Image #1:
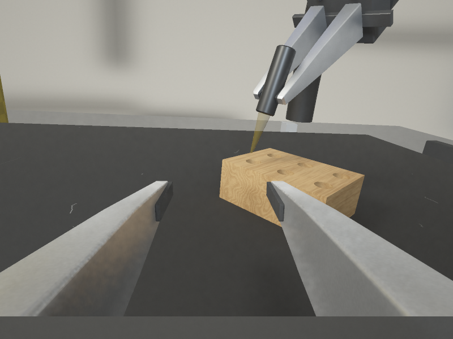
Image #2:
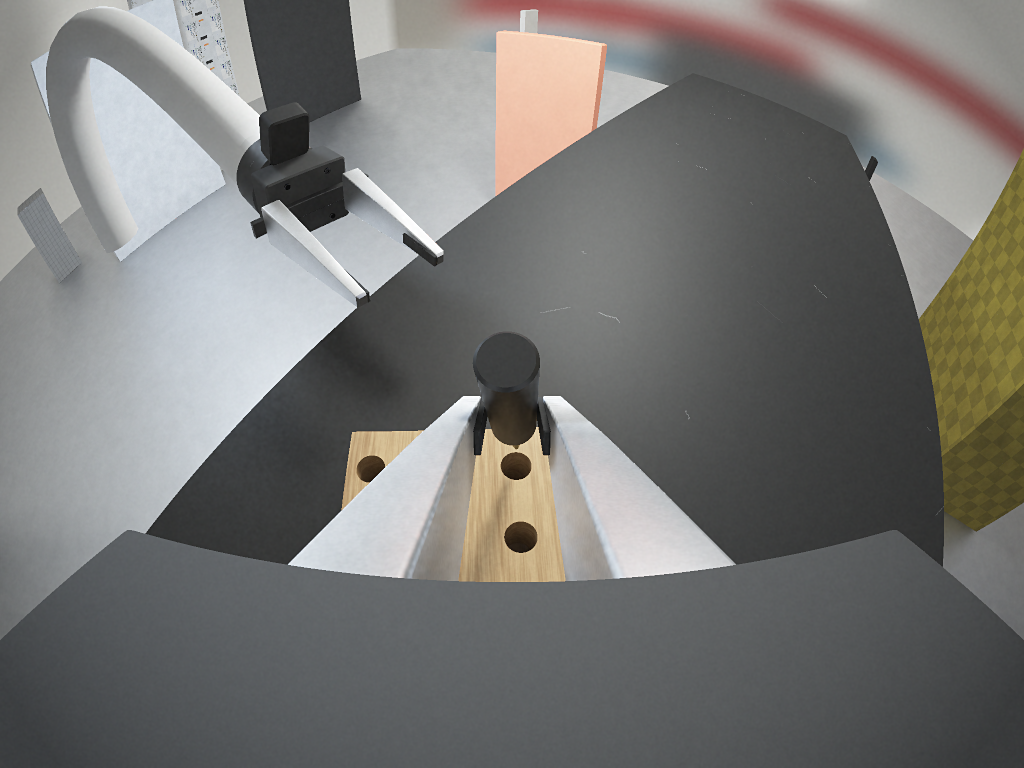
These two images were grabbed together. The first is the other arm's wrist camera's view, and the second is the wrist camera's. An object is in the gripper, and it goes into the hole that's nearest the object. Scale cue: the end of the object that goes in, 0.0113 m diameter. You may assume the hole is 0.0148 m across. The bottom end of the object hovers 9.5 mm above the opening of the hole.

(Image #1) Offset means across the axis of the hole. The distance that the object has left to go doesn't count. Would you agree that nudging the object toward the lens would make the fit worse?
Yes

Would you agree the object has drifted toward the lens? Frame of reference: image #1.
Yes

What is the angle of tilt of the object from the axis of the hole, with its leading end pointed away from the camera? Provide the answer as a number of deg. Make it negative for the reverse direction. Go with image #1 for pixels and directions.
-9

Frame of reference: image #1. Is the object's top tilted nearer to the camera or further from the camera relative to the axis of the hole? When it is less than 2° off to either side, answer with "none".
Further

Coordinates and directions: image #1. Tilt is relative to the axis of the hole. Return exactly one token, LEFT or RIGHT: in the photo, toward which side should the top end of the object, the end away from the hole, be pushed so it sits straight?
LEFT
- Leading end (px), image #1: (251, 152)
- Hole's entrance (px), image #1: (253, 161)
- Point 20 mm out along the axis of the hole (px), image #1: (256, 141)
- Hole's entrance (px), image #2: (516, 465)
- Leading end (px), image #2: (516, 446)
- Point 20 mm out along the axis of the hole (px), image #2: (517, 446)
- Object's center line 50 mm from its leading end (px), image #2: (512, 413)
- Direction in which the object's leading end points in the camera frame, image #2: [0.04, 0.37, 0.93]
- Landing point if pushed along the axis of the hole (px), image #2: (515, 456)
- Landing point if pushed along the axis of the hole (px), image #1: (250, 162)

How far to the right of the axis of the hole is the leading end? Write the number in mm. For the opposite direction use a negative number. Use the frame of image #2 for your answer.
-0.5
